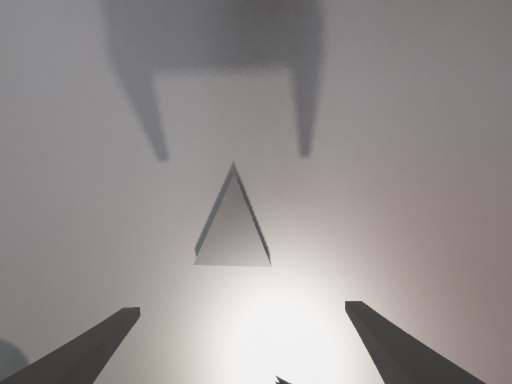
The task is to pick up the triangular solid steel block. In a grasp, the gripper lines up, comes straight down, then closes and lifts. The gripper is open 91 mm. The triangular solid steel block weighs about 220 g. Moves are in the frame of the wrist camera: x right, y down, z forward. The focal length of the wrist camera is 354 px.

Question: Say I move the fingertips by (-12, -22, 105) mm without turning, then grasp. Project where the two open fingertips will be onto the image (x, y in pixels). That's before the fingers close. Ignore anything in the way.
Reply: (169, 234) and (292, 230)

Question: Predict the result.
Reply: It's held firmly, and lifts cleanly.

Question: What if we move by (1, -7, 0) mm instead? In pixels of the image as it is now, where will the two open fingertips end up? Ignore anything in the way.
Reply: (142, 296) and (347, 290)

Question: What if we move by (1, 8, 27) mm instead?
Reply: (158, 308) and (333, 303)
